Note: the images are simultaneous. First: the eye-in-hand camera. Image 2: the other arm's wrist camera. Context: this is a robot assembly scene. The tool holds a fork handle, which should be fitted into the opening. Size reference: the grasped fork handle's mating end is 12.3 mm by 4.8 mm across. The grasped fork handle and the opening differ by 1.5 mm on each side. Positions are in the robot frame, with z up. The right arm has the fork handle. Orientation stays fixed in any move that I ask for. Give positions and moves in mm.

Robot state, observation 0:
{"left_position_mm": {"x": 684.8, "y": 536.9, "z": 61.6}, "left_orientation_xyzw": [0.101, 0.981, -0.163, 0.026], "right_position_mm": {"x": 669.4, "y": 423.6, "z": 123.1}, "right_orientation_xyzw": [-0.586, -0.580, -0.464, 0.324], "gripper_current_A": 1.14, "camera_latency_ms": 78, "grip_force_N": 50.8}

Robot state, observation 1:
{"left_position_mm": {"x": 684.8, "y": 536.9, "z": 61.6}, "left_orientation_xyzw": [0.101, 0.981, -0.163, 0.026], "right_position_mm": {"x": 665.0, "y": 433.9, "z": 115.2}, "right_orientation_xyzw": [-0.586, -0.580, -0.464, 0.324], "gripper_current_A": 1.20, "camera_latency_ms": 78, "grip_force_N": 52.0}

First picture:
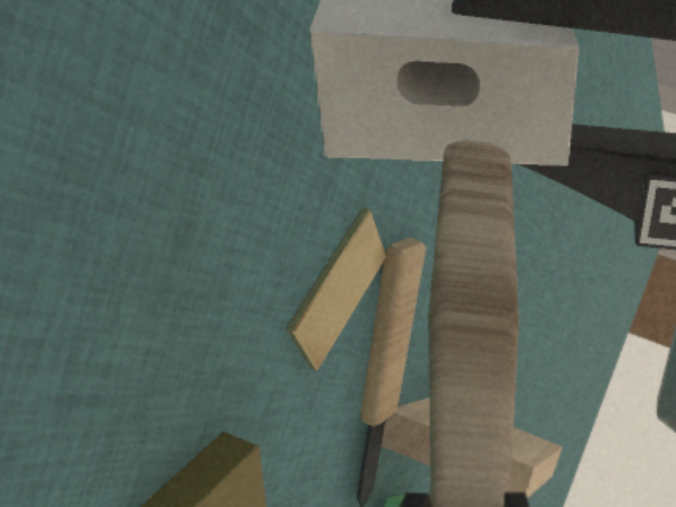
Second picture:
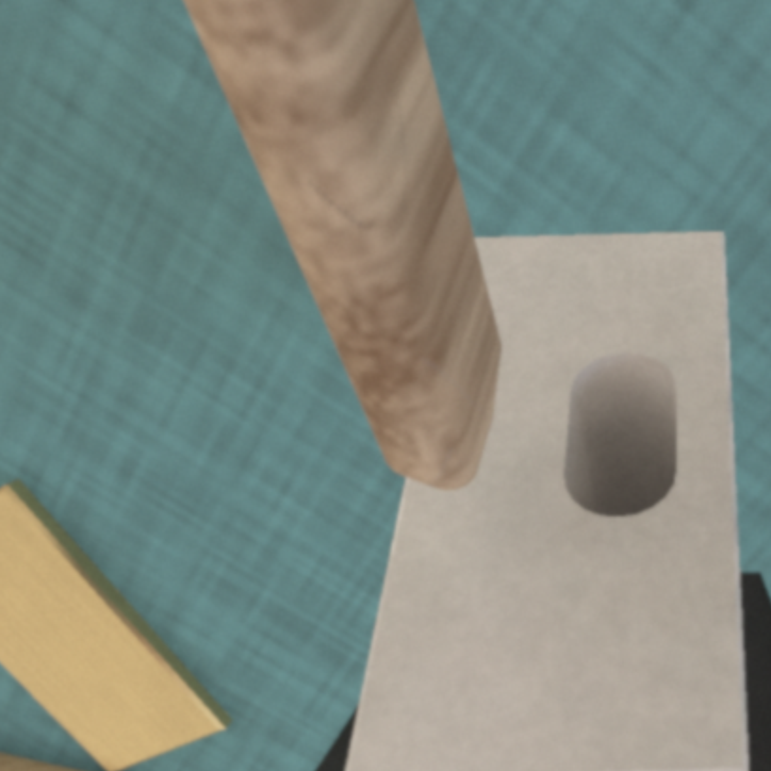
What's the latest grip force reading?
52.0 N
